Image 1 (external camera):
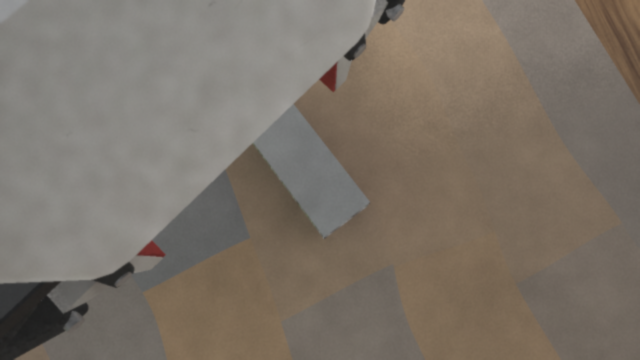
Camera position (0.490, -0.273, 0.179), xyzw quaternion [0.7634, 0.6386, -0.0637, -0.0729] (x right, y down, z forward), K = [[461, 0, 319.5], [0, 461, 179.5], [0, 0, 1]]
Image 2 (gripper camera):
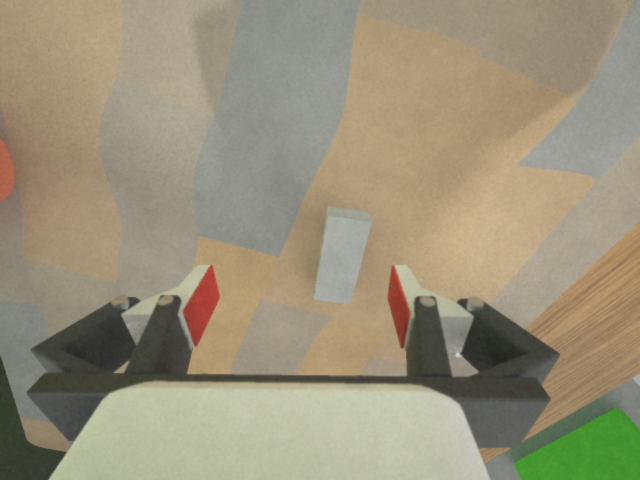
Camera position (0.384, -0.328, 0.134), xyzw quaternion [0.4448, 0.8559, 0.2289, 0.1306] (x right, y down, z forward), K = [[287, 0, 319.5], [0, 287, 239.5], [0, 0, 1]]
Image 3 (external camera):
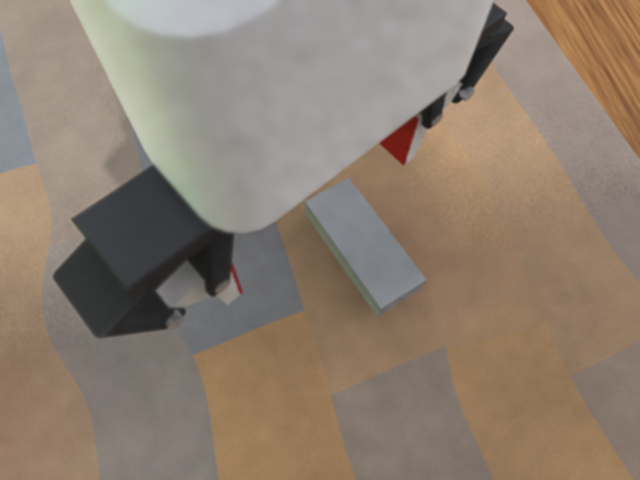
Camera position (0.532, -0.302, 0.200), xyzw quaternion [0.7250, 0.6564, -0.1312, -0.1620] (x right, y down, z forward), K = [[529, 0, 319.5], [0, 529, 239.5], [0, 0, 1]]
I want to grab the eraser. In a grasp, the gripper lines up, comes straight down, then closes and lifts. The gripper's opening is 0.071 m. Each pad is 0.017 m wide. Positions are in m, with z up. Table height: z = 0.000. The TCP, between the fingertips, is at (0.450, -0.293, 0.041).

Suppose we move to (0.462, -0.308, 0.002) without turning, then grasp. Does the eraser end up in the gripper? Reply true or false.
false
